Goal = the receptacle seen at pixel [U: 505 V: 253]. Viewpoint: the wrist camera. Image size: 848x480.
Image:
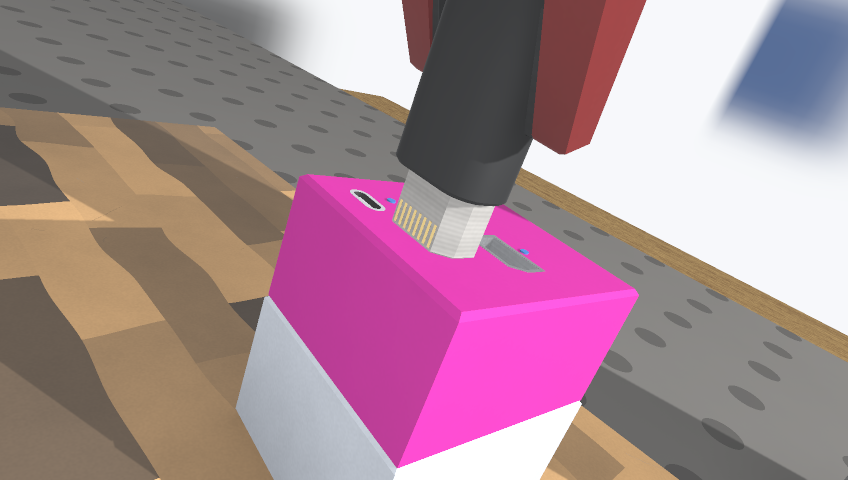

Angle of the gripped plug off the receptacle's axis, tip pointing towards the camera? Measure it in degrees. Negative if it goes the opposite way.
0
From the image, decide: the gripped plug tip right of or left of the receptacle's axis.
left
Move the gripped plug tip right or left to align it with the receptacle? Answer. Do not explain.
right
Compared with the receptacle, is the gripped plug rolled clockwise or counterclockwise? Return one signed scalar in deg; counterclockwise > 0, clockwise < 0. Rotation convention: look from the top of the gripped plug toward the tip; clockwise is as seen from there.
0
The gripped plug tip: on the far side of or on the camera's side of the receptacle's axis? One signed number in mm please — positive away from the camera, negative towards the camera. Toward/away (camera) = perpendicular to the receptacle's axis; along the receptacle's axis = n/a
-35.9
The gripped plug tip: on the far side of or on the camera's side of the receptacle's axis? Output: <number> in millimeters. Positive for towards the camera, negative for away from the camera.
35.9
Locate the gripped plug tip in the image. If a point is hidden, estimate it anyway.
(427, 236)
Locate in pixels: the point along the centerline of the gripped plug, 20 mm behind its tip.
(475, 107)
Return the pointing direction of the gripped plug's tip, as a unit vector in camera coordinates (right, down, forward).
[-0.32, 0.88, 0.36]
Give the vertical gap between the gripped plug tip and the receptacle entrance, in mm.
10.3
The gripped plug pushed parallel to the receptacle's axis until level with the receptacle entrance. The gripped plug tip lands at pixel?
(406, 294)
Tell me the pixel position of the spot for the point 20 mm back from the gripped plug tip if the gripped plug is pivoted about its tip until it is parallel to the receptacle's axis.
(475, 107)
